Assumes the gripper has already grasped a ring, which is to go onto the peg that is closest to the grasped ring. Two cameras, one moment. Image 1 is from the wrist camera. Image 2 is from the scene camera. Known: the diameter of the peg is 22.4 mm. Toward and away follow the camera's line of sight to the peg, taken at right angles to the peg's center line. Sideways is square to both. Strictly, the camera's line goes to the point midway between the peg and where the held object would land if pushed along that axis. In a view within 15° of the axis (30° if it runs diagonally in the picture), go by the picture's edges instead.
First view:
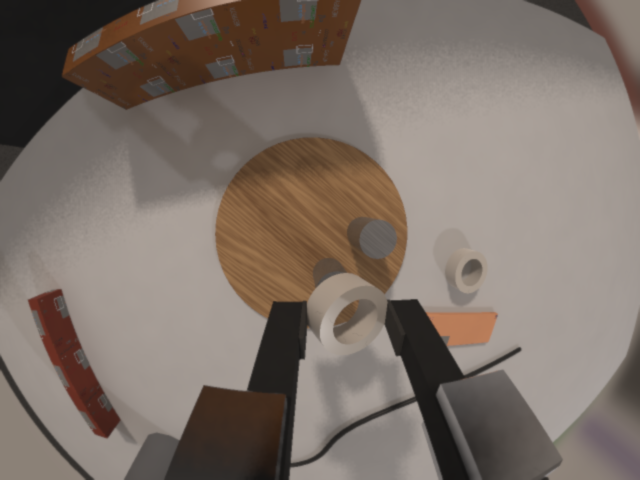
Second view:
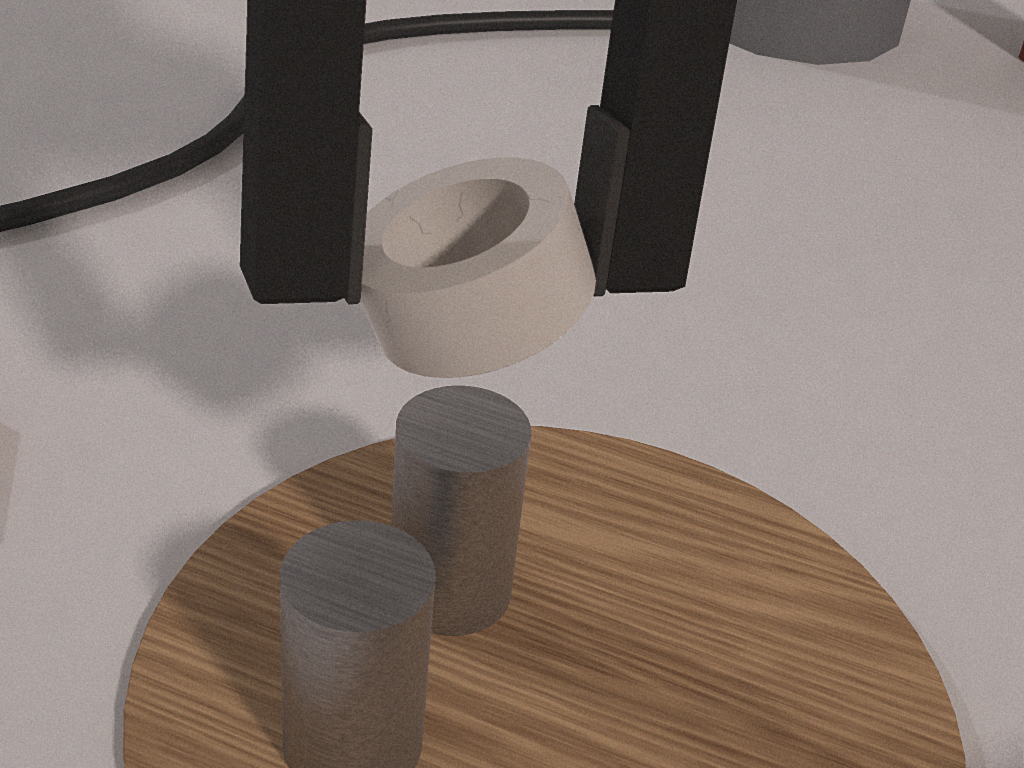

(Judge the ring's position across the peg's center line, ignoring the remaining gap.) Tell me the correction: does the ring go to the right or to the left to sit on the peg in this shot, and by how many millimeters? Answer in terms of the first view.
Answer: To the right, 2.0 millimeters
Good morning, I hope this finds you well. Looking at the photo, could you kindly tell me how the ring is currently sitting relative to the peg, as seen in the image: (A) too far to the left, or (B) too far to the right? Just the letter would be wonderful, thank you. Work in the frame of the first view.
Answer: A
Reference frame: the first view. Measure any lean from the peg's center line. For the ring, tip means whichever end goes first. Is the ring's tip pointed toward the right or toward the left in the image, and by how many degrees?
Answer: Toward the left, 16°
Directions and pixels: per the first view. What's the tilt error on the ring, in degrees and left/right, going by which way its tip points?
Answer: 16° left
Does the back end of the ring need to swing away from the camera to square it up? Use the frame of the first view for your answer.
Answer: No
